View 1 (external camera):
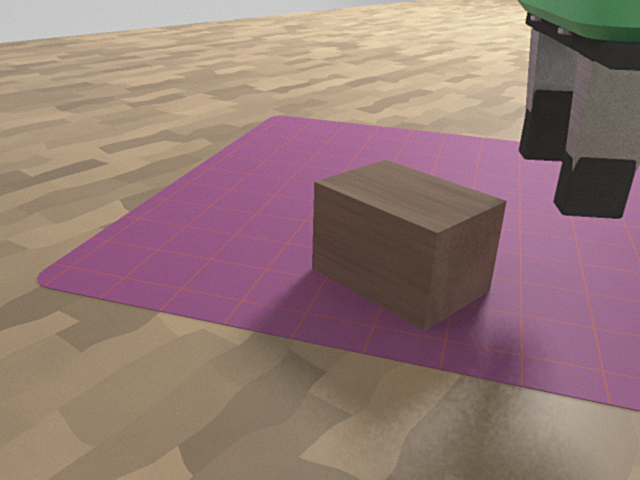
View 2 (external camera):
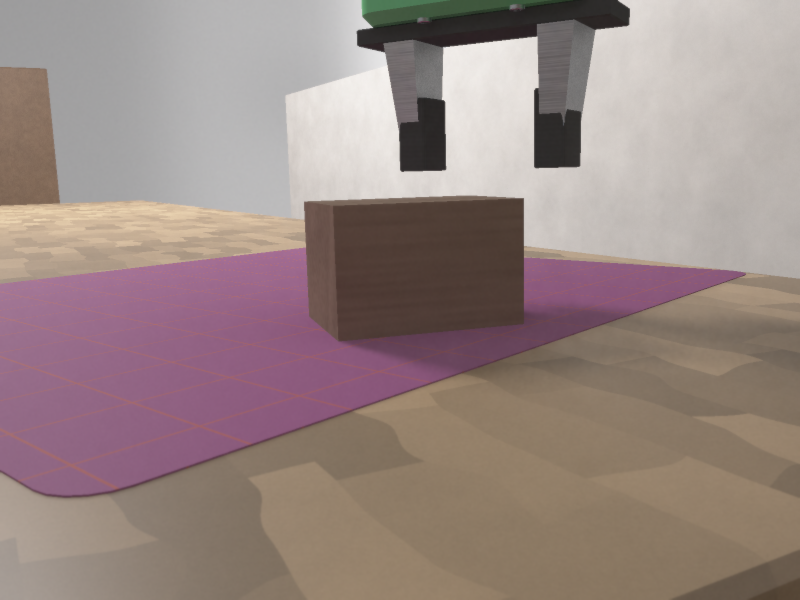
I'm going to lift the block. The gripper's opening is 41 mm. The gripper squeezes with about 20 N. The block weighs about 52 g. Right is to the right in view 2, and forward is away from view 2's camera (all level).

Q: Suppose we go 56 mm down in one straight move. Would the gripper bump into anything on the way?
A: Yes
